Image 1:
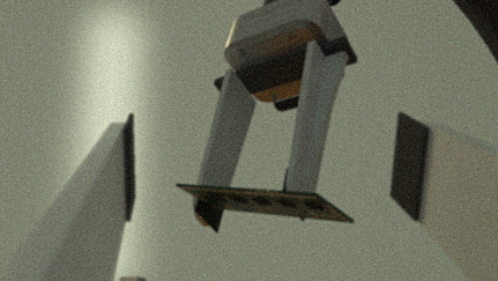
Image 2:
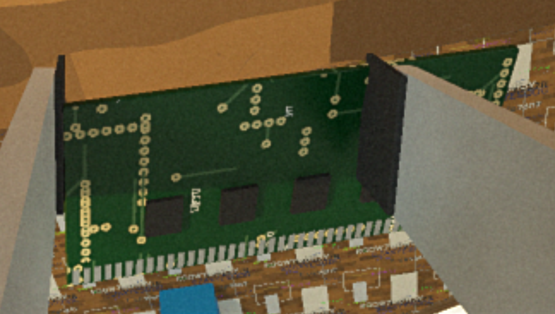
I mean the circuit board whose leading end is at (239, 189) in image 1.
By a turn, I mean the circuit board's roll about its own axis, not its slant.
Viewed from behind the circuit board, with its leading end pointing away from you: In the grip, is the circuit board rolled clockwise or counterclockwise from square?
Counterclockwise

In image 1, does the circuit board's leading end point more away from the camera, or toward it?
Toward

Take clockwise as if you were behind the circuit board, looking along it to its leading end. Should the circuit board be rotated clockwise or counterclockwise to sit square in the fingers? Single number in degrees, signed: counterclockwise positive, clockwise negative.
-13

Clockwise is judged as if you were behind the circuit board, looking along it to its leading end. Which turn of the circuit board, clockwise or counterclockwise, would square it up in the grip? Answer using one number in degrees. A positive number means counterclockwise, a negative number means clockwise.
-13

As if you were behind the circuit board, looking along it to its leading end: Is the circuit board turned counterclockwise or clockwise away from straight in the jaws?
Counterclockwise
